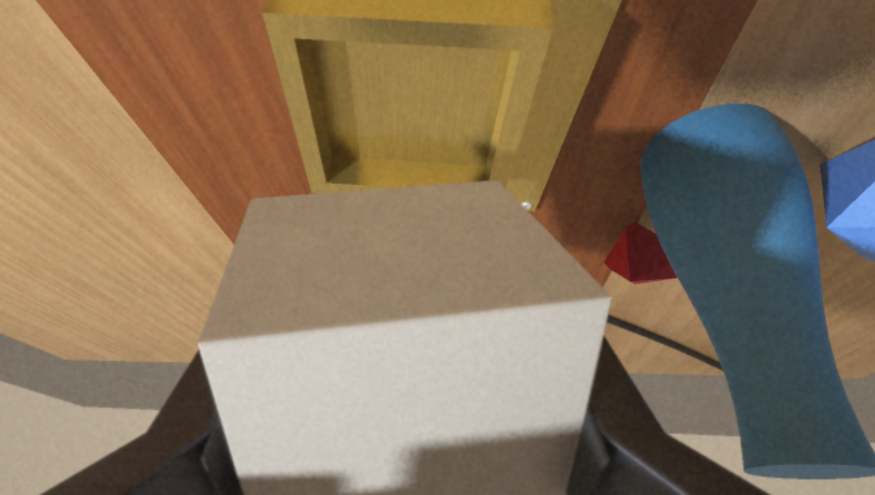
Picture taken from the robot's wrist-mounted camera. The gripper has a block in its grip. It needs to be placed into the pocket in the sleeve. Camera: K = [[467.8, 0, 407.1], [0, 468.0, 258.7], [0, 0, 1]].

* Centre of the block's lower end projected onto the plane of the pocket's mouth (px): (401, 138)
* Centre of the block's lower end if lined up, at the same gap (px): (388, 285)
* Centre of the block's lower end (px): (384, 292)
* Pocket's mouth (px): (405, 128)
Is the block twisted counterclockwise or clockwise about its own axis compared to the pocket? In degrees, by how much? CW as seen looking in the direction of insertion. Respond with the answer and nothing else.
0°
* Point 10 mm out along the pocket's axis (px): (402, 155)
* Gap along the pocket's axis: 49.4 mm
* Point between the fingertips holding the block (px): (406, 368)
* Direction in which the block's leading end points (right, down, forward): [-0.15, -0.48, 0.87]
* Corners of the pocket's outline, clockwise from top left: (293, 38), (520, 50), (485, 193), (326, 182)
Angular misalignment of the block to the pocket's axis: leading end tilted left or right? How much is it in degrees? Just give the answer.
10° left
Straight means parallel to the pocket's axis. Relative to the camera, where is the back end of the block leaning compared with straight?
Toward the camera
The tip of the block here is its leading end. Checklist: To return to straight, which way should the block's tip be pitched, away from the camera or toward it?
The tip should be pitched 32° toward the camera.
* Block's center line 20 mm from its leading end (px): (395, 346)
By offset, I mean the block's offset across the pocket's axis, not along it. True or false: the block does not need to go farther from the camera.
True
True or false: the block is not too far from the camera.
False
